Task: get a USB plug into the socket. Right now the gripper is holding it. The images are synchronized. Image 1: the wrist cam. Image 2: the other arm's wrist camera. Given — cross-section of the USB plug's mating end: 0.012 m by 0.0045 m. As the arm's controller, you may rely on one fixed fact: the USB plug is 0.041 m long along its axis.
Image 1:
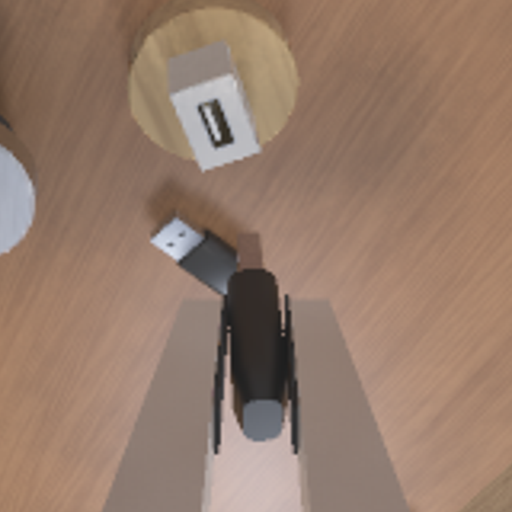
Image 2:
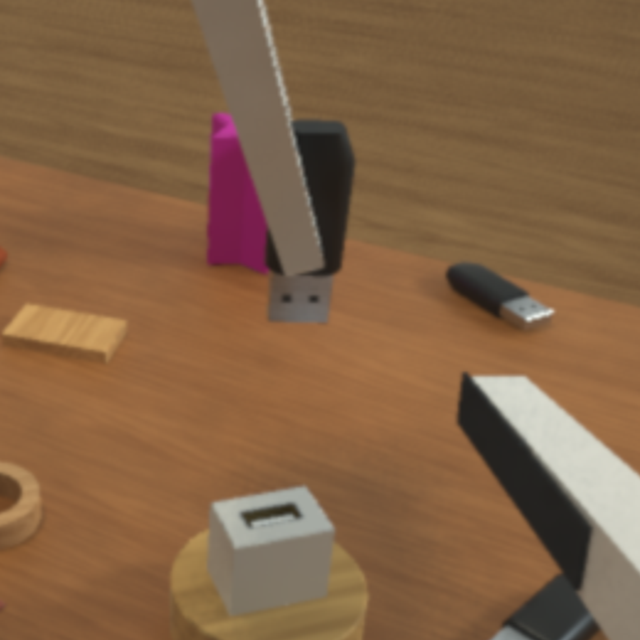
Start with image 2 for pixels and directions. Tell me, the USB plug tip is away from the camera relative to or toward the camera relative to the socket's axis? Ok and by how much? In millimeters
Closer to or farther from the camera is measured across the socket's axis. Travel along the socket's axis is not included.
Away, 3 mm
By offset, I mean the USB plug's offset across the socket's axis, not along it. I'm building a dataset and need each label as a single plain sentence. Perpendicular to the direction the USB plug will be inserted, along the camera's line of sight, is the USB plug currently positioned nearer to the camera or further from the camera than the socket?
It is positioned further from the camera.
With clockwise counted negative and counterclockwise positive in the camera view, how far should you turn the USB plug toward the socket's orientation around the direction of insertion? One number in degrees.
+17°
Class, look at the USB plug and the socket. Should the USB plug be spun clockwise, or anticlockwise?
anticlockwise
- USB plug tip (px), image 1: (248, 256)
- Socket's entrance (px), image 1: (216, 124)
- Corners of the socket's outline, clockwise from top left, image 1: (196, 105), (217, 98), (234, 142), (214, 148)
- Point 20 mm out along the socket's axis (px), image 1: (222, 168)
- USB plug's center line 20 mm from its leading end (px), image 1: (254, 328)
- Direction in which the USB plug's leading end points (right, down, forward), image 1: [-0.06, -0.63, 0.77]
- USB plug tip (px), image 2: (296, 317)
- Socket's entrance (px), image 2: (271, 515)
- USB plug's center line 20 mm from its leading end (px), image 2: (306, 228)
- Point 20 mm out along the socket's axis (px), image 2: (277, 441)
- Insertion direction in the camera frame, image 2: [0.01, 0.87, 0.50]
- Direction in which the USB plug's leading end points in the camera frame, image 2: [0.00, 0.84, 0.54]
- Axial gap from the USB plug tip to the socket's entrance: 49 mm
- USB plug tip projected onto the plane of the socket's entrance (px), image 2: (279, 506)
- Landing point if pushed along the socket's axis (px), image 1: (228, 130)
